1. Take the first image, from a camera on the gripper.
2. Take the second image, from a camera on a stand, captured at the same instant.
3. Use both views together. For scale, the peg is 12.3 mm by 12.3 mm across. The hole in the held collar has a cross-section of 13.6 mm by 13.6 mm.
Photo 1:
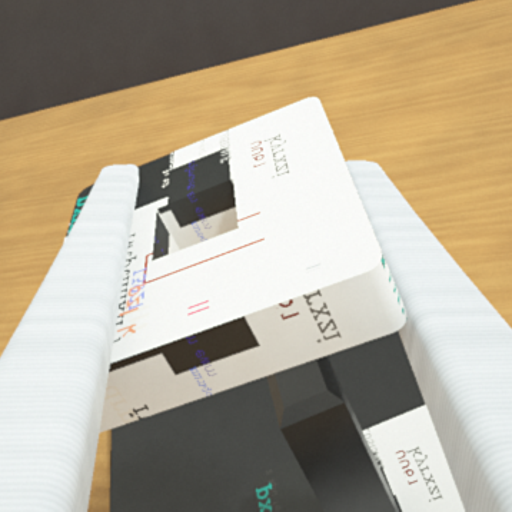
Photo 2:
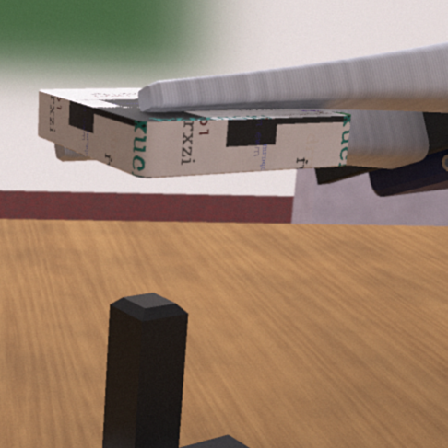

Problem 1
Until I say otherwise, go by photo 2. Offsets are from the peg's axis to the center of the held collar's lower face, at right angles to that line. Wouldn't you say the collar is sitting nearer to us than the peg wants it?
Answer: No
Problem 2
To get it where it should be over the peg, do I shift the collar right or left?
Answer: left
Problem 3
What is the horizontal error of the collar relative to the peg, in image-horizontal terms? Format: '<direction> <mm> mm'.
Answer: right 5.3 mm
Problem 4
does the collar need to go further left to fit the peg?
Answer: yes
